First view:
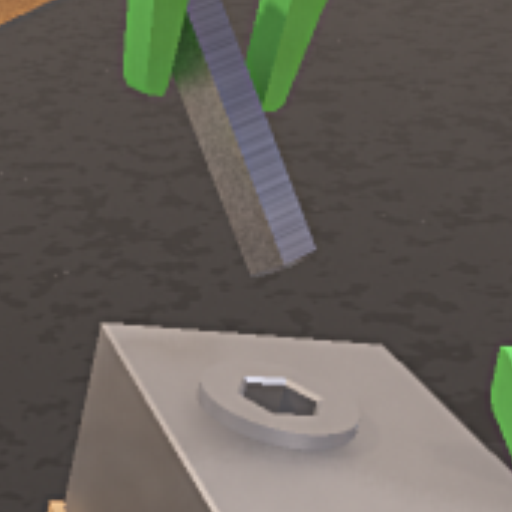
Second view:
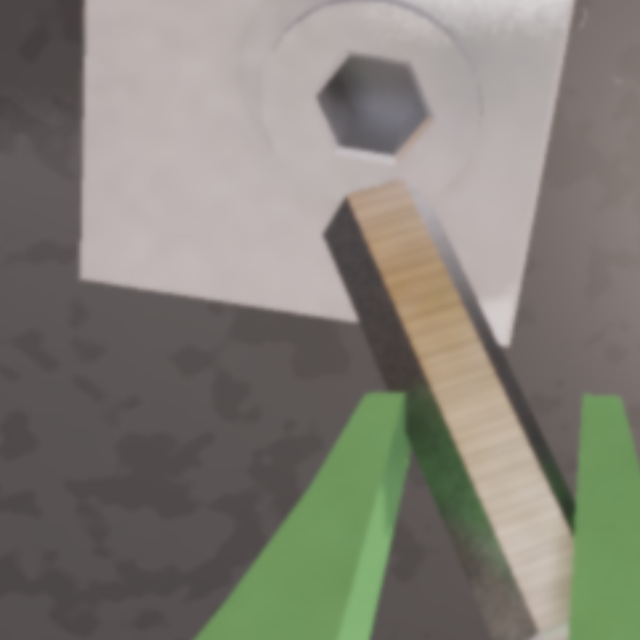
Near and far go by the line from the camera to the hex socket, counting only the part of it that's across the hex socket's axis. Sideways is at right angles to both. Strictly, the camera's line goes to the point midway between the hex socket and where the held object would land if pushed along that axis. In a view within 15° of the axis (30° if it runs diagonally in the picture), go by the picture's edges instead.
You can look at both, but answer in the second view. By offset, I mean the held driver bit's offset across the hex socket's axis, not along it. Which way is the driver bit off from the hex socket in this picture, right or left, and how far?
Right, 2.9 mm

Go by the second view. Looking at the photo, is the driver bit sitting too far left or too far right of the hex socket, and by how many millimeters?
Too far right, 2.9 mm

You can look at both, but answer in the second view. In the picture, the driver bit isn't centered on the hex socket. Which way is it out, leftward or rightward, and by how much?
Rightward, 2.9 mm

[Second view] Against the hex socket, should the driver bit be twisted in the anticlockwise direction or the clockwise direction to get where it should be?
clockwise

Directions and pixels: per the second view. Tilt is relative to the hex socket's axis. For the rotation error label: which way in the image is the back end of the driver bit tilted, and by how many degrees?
Right, 30°

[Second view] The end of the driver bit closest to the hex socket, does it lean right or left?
It leans left.

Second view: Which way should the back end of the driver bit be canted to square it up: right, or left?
It should be canted left.

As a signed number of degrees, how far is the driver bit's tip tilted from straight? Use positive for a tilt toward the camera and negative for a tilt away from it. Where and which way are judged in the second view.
+19°

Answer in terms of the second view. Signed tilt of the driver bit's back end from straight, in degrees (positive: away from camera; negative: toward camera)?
+19°

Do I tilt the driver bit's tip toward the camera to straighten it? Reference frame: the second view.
No.

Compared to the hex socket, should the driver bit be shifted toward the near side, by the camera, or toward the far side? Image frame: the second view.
Toward the near side, 2.6 mm.

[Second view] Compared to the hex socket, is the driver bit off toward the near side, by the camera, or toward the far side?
Toward the far side, 2.6 mm.

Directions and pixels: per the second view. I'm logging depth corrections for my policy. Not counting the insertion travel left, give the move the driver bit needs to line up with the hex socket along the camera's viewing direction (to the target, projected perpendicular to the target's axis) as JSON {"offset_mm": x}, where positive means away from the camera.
{"offset_mm": -2.6}
